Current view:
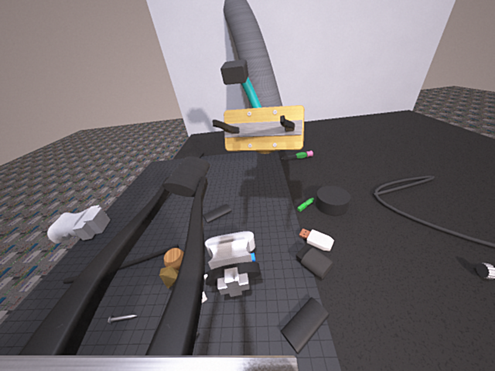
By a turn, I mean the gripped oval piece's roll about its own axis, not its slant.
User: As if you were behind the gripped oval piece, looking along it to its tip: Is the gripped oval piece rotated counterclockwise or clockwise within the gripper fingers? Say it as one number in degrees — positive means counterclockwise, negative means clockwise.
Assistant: -19
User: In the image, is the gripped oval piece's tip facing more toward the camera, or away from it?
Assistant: away
